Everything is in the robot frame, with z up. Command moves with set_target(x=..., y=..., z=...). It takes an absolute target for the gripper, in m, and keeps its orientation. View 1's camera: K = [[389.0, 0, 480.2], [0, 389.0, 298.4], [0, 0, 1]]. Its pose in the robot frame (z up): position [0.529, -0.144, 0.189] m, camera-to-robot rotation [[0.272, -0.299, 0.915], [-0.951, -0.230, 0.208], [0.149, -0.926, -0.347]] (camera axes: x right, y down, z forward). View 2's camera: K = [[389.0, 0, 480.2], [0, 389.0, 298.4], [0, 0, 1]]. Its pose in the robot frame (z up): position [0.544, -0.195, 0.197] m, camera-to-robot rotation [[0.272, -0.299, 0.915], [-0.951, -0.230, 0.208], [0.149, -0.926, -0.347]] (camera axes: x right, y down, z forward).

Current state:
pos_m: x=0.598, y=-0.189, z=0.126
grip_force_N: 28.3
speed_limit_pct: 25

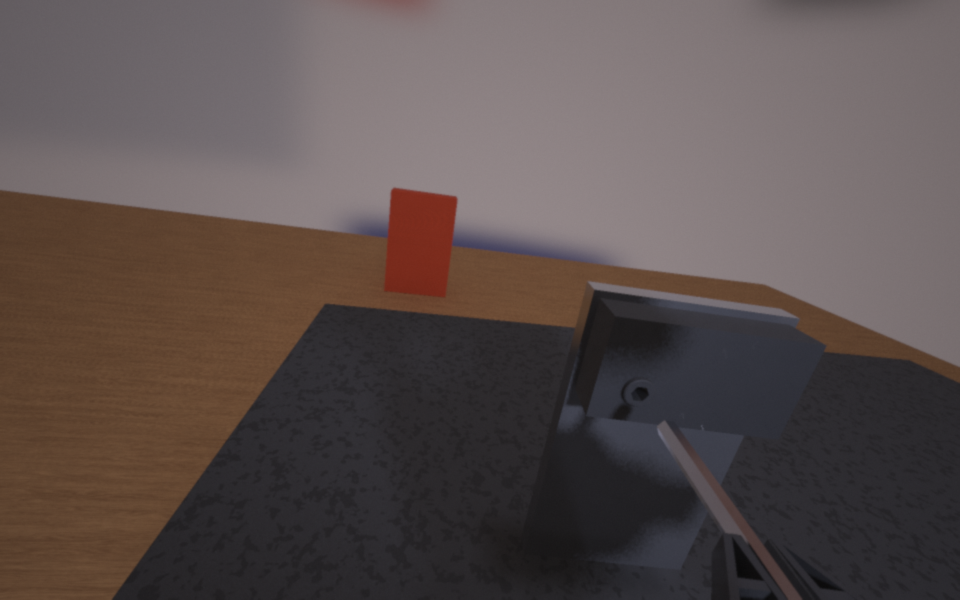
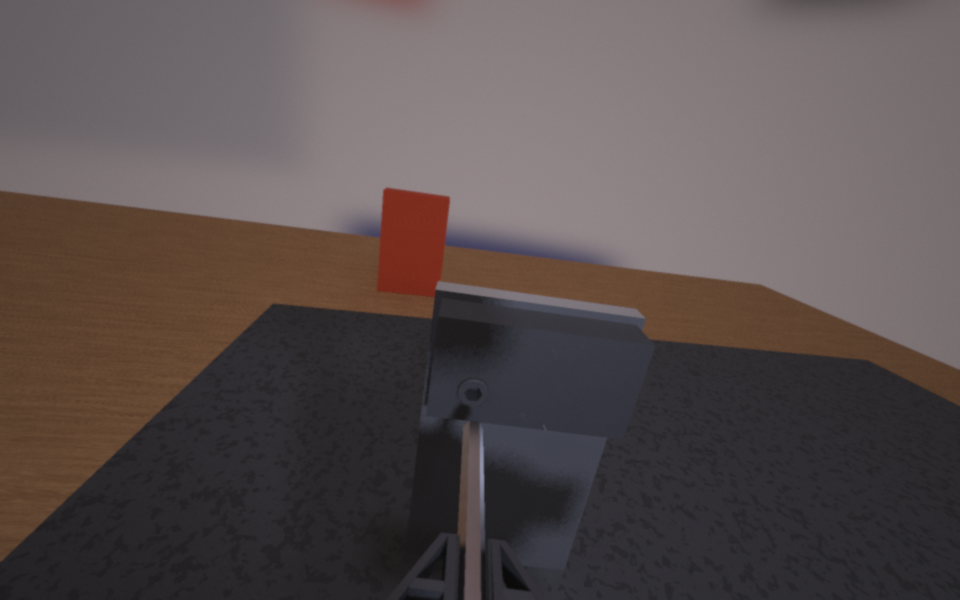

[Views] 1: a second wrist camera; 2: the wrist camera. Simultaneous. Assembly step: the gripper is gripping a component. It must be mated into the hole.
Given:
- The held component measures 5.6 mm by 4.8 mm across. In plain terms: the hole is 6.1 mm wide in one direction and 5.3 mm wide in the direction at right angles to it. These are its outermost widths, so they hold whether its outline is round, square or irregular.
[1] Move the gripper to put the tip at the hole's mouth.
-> set_target(x=0.615, y=-0.184, z=0.125)
